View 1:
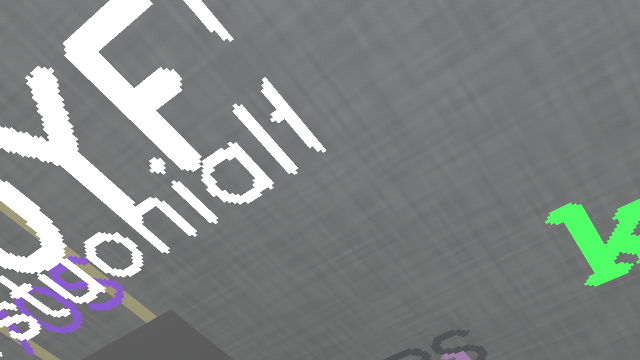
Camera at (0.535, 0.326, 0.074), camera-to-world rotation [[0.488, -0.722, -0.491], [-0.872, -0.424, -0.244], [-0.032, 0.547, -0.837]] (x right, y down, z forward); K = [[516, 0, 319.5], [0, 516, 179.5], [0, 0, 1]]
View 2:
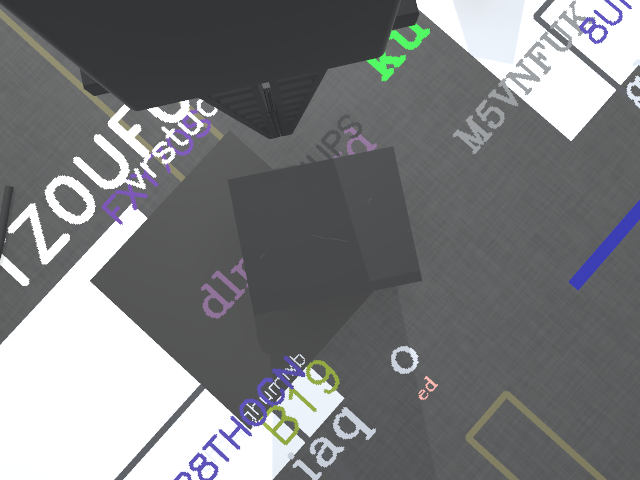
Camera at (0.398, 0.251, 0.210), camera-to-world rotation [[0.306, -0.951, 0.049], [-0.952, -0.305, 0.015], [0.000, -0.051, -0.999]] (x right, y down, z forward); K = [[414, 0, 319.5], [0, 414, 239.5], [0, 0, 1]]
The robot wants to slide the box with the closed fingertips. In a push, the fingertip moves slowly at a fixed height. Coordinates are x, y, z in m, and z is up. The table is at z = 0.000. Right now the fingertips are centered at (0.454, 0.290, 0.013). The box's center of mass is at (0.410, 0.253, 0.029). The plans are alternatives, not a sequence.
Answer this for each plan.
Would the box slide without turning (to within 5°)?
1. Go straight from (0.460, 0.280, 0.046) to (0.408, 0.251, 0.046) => Yes.
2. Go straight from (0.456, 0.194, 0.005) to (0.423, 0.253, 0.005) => No.
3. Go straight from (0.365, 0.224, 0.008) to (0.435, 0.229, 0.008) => No.
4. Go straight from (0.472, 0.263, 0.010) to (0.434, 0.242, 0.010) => No.
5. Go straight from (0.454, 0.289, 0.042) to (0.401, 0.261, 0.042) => No.
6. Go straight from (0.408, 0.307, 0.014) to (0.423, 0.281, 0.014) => No.
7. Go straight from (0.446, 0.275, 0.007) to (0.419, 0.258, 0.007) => Yes.
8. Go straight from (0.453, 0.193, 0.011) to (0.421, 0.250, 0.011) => No.
